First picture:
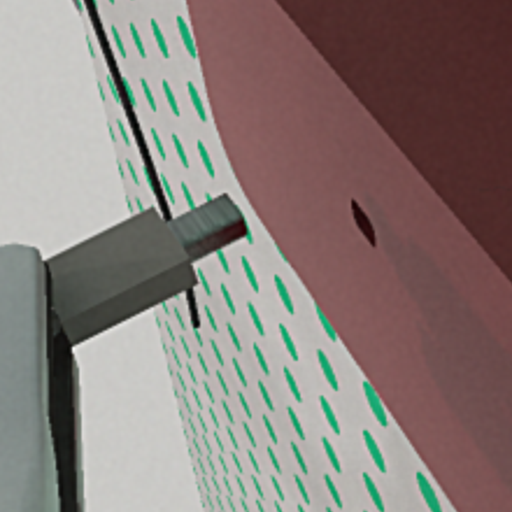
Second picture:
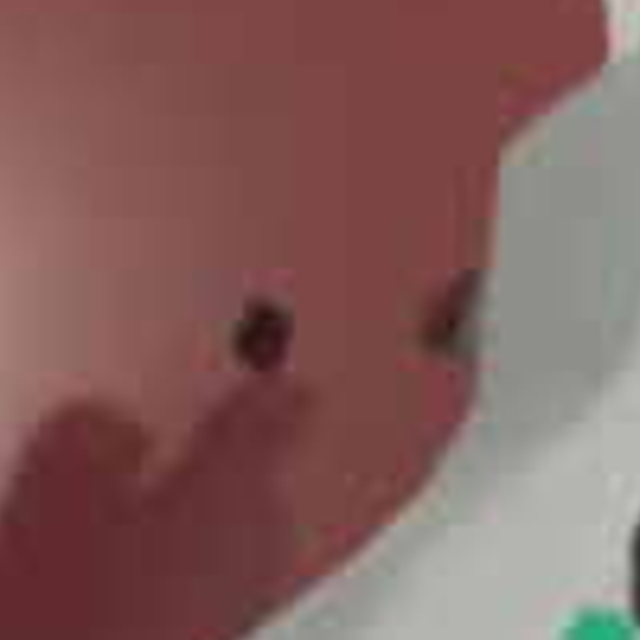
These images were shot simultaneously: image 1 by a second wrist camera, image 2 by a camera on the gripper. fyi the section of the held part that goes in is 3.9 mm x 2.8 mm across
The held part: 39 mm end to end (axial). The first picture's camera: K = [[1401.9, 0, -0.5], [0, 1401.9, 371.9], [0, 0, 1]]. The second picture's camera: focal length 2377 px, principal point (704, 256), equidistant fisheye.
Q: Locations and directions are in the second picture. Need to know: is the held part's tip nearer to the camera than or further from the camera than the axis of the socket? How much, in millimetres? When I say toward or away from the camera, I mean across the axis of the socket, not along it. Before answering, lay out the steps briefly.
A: The second picture: tip at (442, 325), socket at (263, 336)
The first picture: tip at (237, 213), socket at (363, 223)
Let g be the gap along the axis, d the offset away from the second picture's camera, and s the offset downward in the second picture
s ≈ 3.7 mm
In the second picture it looks 9.3 mm out along the axis: 0.58 g + 0.81 d - 0.02 s = 9.3
In the first picture it looks 8.9 mm out along the axis: 0.97 g + 0.03 d - 0.25 s = 8.9
Solving: g = 10.0 mm, d = 4.4 mm
Answer: 4.4 mm further
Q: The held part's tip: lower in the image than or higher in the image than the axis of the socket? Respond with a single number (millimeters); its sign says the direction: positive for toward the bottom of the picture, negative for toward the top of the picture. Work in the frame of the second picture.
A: 3.7
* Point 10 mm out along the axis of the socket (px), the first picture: (254, 270)
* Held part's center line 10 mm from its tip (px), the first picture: (127, 268)
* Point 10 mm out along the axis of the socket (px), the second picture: (358, 290)
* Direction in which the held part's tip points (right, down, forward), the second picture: [-0.63, 0.27, 0.73]
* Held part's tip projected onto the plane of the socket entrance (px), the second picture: (344, 368)
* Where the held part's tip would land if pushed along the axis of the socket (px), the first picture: (349, 165)
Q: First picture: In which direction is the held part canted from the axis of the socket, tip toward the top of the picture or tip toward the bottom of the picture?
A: Up
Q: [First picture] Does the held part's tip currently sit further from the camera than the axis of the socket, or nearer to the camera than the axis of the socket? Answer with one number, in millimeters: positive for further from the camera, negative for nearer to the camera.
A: -3.1
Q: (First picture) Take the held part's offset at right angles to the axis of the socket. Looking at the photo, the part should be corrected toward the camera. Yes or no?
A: No
